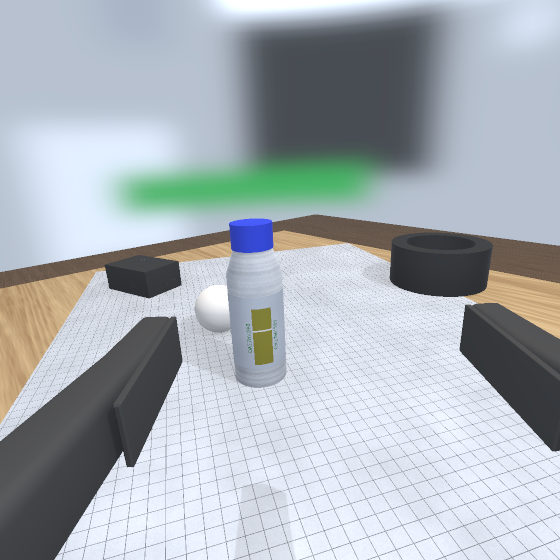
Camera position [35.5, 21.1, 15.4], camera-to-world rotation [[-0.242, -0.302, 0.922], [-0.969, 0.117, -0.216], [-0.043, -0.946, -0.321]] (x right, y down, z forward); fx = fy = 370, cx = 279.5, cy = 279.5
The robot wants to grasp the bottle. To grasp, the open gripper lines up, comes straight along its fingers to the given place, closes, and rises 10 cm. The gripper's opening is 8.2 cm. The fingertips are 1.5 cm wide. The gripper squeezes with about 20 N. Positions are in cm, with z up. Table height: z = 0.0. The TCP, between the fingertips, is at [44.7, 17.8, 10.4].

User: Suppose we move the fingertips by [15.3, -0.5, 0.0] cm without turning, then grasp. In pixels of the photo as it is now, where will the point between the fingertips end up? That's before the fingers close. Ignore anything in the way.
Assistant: [249, 233]

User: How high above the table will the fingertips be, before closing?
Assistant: 10.4 cm

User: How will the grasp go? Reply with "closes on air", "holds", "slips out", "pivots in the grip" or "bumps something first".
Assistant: holds

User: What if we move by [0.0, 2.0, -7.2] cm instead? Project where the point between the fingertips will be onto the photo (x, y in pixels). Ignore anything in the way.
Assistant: [266, 531]

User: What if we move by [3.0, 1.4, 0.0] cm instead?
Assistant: [255, 302]
